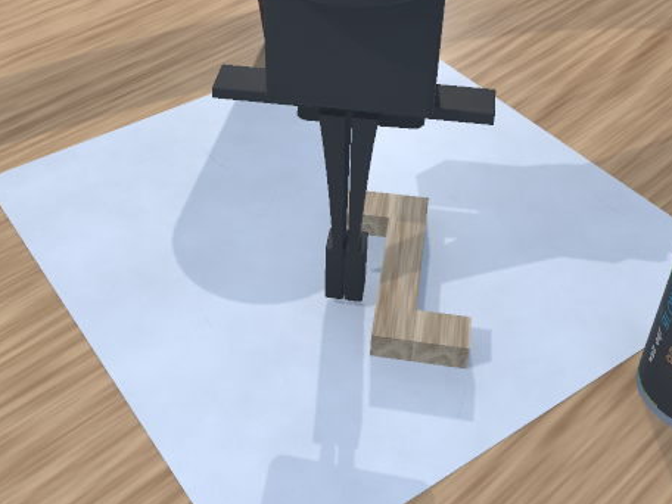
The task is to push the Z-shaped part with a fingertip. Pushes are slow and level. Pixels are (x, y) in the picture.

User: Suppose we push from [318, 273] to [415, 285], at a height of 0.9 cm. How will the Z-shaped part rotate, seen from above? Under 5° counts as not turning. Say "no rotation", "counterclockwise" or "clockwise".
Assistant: counterclockwise
